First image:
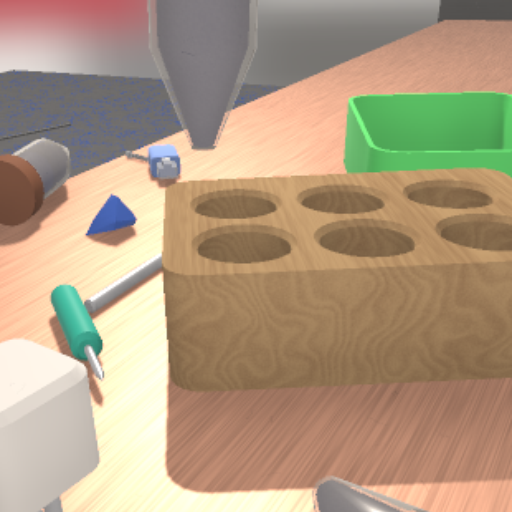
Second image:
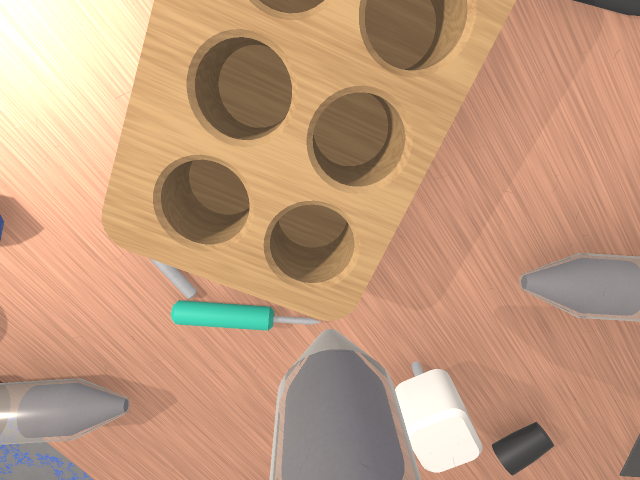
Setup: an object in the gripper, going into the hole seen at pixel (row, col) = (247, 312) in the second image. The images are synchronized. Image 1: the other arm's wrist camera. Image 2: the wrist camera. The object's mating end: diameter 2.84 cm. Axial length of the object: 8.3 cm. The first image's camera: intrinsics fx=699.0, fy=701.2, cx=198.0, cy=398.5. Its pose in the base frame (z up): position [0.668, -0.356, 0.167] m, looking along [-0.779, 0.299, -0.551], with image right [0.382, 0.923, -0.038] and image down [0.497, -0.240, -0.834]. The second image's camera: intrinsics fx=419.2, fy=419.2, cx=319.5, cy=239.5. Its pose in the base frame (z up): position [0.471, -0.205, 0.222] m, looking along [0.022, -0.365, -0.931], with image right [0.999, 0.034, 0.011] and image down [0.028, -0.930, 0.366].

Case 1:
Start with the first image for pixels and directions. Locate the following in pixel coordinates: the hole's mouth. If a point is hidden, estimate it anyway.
x=244, y=242
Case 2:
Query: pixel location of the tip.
x=203, y=147
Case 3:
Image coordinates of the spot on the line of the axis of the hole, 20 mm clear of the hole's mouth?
x=244, y=180
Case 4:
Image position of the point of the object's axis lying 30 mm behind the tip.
x=203, y=29
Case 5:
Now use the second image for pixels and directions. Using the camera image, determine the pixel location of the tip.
x=330, y=339
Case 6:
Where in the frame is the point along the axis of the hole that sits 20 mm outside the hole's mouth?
x=311, y=271
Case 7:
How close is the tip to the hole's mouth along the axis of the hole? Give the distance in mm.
33.2 mm
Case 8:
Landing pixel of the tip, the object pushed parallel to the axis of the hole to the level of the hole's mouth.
x=327, y=286
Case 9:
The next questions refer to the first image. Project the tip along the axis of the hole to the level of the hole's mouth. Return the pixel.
x=207, y=257
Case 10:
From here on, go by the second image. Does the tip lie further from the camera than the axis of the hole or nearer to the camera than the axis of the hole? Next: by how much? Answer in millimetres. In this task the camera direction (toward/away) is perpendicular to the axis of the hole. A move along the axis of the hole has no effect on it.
further, 16.0 mm
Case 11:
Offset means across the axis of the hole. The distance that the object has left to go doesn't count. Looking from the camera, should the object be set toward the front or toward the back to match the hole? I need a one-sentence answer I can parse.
It should be set toward the front.
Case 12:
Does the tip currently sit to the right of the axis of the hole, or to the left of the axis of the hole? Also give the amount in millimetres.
right, 5.2 mm
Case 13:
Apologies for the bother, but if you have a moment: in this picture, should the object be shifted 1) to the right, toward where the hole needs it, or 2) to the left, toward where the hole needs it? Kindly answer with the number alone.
2
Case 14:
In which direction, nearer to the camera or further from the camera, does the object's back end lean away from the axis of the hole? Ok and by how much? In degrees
nearer, 1°
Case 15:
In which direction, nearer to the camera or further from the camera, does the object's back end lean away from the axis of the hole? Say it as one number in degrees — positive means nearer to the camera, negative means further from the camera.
1
